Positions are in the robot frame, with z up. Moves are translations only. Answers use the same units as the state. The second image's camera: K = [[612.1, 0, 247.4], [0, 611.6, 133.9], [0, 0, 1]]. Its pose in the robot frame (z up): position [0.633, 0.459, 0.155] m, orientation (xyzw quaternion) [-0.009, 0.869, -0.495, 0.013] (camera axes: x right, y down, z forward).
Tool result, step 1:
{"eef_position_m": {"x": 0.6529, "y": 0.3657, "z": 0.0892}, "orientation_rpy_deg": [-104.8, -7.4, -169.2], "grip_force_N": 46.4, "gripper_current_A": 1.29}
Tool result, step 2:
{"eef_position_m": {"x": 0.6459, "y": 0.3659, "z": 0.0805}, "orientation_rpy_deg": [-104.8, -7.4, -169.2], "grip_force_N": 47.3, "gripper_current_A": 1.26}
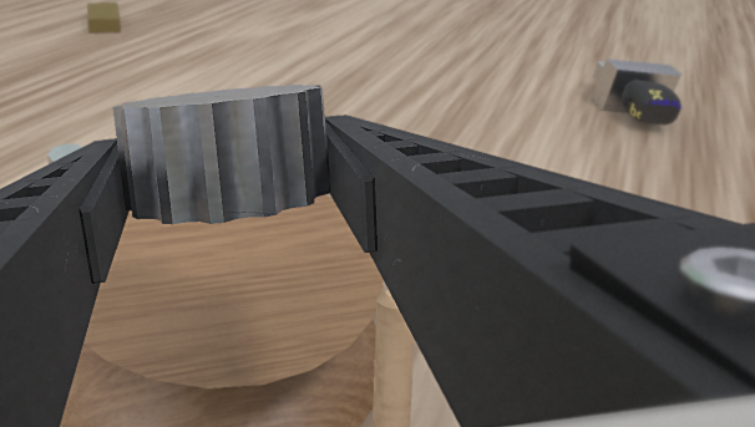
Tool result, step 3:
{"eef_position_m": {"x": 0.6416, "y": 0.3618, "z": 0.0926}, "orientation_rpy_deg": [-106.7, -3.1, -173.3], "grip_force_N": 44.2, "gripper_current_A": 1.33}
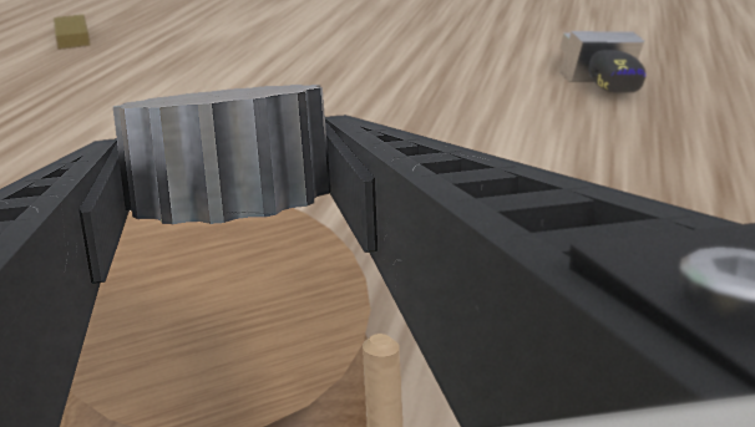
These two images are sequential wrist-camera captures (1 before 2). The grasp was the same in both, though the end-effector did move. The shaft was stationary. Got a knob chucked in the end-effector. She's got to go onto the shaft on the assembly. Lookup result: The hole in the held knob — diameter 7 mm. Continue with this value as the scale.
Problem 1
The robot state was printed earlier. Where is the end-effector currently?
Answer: {"x": 0.6416, "y": 0.3618, "z": 0.0926}

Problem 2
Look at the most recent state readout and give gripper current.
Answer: 1.33 A

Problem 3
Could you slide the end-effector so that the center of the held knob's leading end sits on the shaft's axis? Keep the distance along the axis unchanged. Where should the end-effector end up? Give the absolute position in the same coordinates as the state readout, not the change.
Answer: {"x": 0.6168, "y": 0.3587, "z": 0.0939}

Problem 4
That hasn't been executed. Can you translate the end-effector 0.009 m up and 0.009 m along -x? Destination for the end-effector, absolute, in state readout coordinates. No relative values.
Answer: {"x": 0.6326, "y": 0.3618, "z": 0.1016}
